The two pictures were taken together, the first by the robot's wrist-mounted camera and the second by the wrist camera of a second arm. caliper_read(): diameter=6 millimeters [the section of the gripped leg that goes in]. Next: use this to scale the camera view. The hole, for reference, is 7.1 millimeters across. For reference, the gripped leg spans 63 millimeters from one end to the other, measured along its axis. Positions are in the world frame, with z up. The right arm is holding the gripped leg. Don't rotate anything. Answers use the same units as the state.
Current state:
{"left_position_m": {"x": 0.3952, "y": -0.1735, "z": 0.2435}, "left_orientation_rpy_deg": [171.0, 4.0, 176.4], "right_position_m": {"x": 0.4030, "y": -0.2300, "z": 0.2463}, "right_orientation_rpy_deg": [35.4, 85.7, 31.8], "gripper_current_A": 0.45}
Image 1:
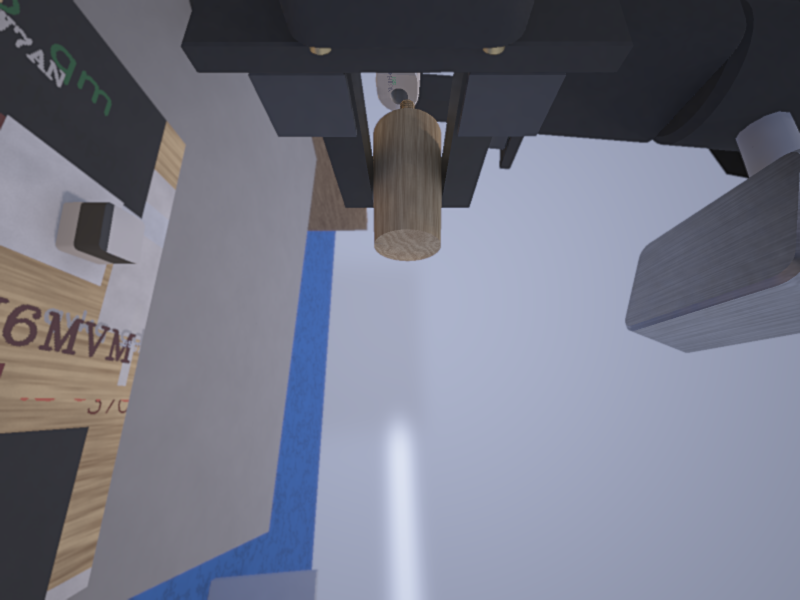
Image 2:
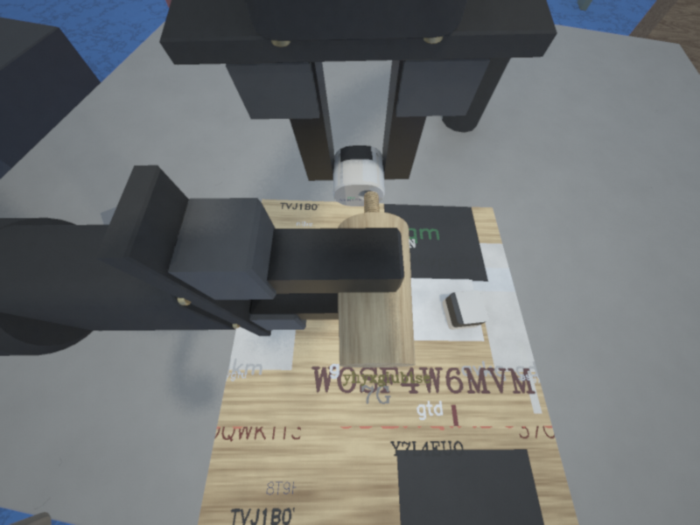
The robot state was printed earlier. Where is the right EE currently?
{"x": 0.4030, "y": -0.2300, "z": 0.2463}
